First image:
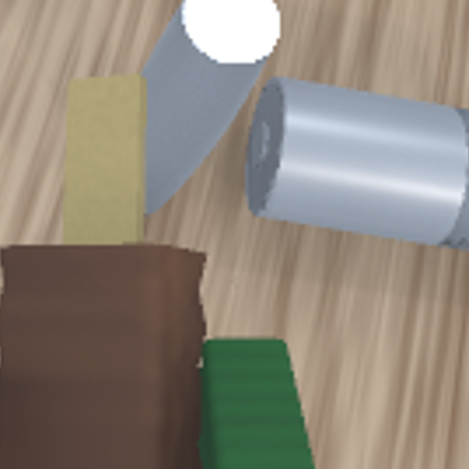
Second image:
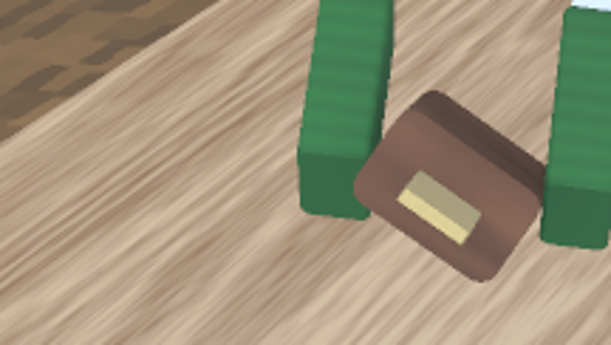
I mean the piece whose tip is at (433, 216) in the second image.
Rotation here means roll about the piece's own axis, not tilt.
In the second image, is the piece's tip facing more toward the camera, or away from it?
toward
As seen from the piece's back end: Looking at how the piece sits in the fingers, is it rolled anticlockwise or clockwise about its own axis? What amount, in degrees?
anticlockwise, 28 degrees
